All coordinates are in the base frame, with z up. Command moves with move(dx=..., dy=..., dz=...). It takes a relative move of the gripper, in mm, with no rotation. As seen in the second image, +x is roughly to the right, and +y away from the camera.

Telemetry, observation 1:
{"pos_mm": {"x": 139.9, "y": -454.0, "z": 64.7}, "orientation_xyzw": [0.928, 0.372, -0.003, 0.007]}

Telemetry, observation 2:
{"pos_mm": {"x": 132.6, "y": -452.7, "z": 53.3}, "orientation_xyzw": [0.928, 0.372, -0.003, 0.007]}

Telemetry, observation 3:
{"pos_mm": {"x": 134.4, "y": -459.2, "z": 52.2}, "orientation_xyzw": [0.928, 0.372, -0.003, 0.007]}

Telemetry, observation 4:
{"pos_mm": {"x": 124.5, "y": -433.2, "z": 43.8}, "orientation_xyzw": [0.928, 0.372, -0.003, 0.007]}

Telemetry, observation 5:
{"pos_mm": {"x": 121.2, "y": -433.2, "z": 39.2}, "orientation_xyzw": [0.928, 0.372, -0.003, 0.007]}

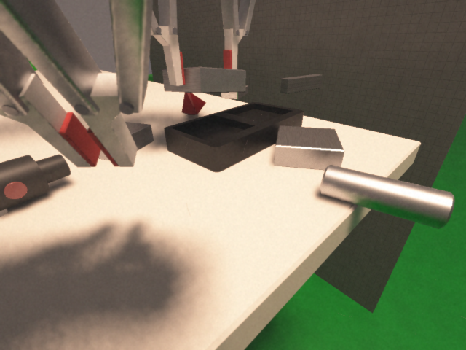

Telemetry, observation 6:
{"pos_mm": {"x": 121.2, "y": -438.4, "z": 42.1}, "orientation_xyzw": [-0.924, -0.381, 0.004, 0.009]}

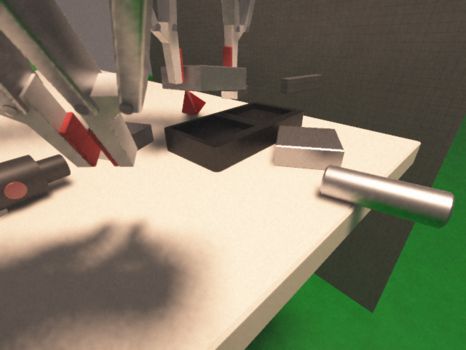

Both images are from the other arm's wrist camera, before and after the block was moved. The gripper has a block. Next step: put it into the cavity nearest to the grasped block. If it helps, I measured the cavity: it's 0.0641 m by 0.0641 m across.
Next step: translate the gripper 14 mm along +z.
move(dx=0.0, dy=0.0, dz=14.0)
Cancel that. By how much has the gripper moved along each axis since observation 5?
{"x": 0.0, "y": -5.2, "z": 2.9}
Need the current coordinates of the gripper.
{"x": 121.2, "y": -438.4, "z": 42.1}
